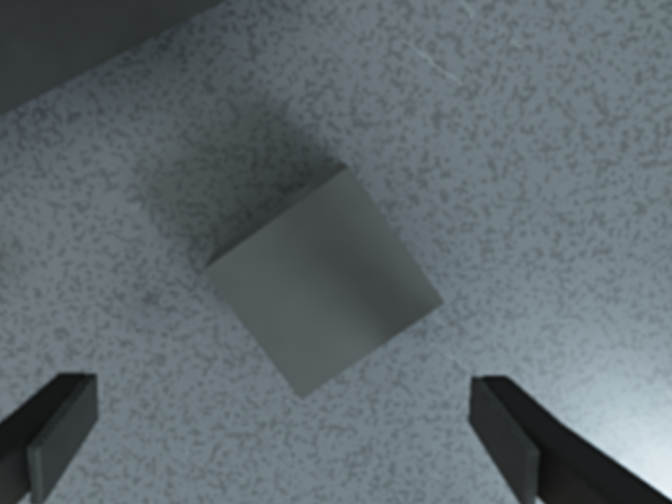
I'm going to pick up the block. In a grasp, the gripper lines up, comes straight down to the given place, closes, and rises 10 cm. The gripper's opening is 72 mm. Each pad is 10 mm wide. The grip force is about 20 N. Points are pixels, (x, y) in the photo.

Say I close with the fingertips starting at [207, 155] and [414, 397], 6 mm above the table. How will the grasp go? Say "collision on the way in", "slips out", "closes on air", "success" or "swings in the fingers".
success
